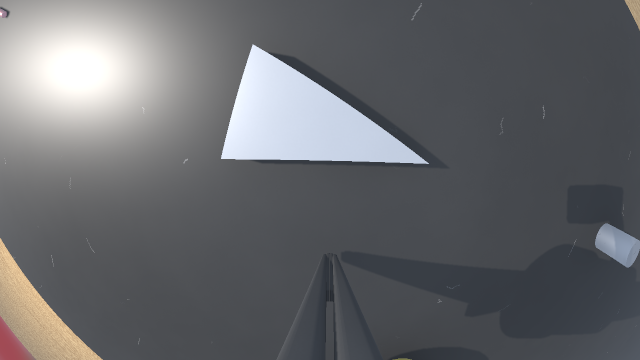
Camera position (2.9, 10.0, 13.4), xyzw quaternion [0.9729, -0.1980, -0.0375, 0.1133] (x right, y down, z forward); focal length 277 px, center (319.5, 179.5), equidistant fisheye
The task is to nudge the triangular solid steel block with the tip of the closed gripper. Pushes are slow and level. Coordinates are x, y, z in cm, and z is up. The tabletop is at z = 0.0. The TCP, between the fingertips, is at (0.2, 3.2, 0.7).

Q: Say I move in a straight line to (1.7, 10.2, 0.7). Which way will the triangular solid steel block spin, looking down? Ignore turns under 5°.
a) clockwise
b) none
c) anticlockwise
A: b

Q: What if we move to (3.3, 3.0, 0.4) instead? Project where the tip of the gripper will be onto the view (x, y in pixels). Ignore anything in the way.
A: (385, 237)
